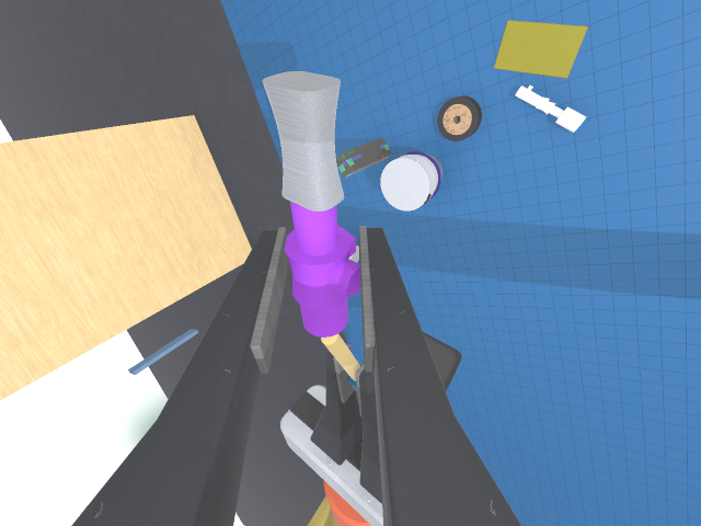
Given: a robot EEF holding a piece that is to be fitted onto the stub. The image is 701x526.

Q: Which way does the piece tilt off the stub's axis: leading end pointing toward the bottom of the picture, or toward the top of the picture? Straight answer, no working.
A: down
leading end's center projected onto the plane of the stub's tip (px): [336, 334]
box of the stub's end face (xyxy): [322, 329, 334, 340]
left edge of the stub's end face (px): [322, 335]
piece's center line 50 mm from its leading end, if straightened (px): [265, 232]
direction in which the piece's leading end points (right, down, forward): [0.03, 0.74, 0.67]

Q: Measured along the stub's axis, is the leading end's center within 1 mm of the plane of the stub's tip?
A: no

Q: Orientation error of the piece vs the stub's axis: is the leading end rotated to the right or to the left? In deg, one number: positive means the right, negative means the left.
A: -13.5
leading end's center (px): [325, 319]
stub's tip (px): [328, 335]
